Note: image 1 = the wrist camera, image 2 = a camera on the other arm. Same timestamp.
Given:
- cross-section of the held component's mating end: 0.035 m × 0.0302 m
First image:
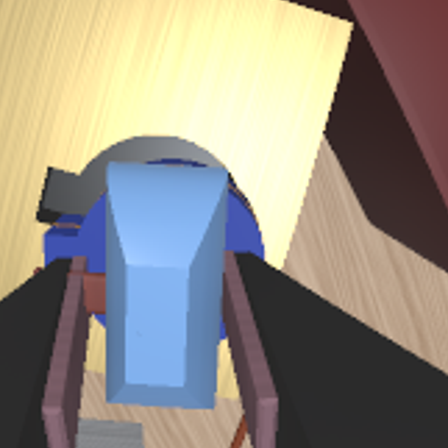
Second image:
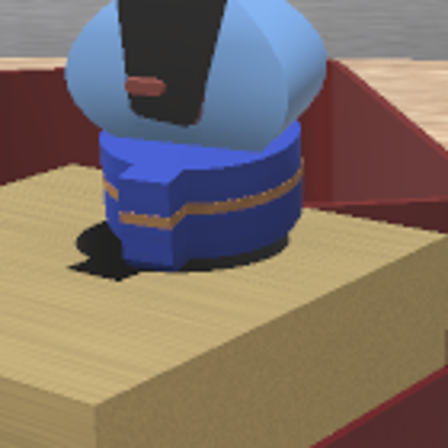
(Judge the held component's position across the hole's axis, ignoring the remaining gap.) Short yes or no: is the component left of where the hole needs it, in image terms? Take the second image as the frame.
No
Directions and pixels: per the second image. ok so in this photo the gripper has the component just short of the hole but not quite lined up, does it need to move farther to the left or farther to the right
farther to the left
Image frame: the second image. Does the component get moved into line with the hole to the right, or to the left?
left
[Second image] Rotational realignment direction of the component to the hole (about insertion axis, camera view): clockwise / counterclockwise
clockwise
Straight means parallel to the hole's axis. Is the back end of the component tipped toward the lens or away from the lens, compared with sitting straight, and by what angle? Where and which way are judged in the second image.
Toward the lens, 8°
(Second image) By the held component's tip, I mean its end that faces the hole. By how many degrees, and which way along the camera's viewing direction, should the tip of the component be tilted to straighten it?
8° toward the camera
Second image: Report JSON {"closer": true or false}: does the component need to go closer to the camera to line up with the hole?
{"closer": true}
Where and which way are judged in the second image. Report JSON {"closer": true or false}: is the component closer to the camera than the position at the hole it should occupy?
{"closer": false}
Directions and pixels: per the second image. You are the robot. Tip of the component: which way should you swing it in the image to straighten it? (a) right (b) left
b
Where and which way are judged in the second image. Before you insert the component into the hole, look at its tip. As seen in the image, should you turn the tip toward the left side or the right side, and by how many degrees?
The left side, 2 degrees
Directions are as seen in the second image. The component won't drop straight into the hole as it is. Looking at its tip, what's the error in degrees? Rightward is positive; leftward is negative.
+2°
